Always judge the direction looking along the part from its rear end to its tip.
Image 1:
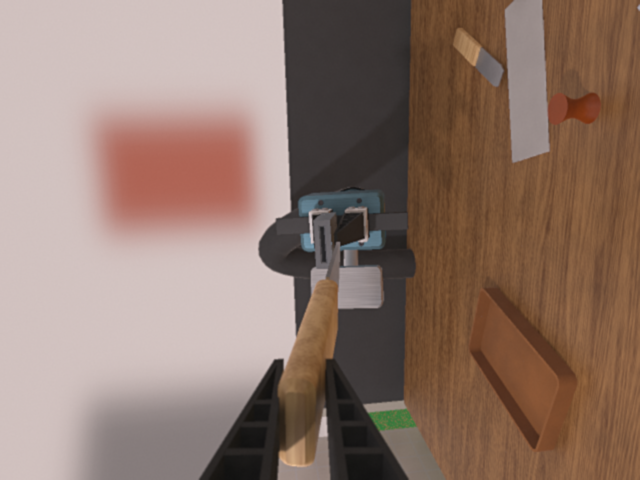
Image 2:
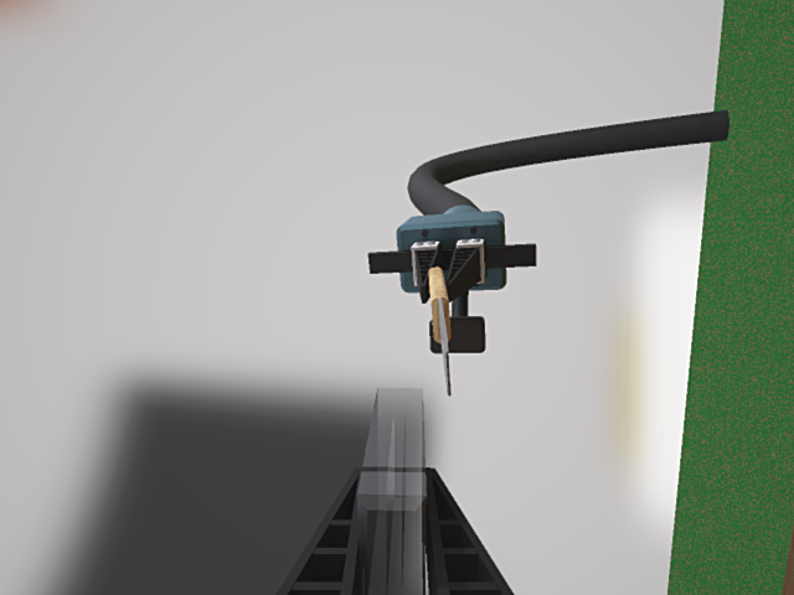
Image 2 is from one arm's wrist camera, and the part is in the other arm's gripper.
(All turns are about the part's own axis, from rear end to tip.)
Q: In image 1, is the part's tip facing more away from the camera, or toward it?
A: Away
